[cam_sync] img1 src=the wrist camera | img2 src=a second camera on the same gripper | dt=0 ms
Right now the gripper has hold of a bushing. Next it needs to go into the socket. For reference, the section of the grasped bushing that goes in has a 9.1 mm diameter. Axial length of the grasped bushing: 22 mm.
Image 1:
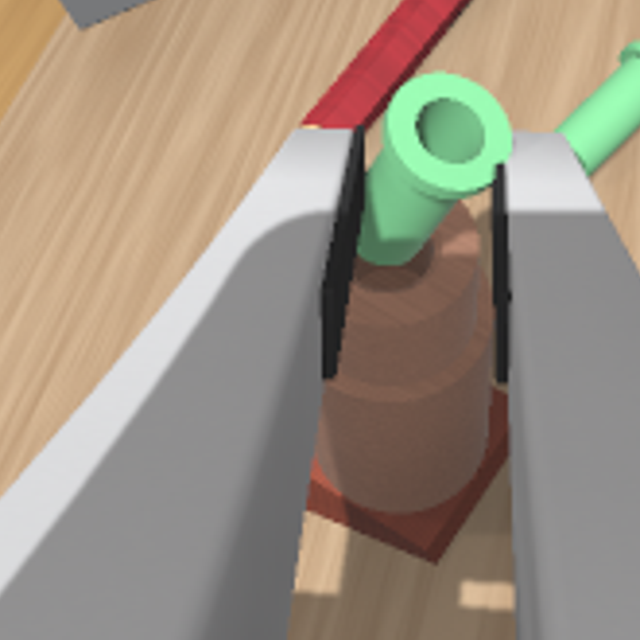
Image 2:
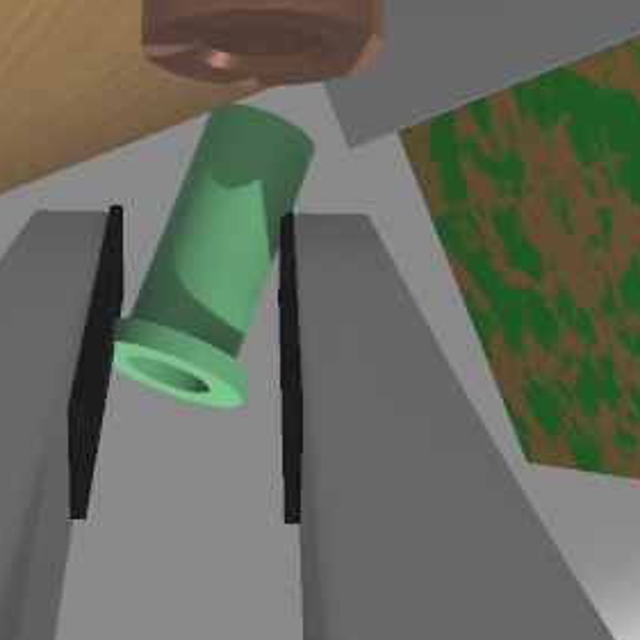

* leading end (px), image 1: (383, 226)
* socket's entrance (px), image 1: (387, 245)
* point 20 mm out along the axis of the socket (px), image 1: (381, 139)
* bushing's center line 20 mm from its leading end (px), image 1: (444, 139)
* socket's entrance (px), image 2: (262, 49)
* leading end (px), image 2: (262, 131)
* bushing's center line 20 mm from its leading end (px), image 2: (176, 353)
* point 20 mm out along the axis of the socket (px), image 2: (258, 284)
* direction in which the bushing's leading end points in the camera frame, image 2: [0.35, -0.90, 0.27]
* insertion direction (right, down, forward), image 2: [0.02, -0.98, 0.18]
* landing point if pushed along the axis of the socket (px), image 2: (263, 40)
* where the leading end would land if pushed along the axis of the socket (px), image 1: (386, 264)
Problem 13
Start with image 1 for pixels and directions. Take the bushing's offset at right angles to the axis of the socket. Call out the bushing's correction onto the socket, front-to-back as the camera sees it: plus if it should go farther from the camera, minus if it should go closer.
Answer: +2 mm
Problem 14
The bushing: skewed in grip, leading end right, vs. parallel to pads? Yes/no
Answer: no
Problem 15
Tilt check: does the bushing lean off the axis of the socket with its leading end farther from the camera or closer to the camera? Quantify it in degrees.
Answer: farther, 8°
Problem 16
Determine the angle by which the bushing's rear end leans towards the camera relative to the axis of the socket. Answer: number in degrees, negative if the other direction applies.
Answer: 8
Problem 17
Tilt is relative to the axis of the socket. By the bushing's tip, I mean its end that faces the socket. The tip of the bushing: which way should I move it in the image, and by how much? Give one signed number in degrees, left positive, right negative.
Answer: -18°
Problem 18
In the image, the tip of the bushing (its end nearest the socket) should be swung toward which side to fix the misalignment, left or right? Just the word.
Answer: right
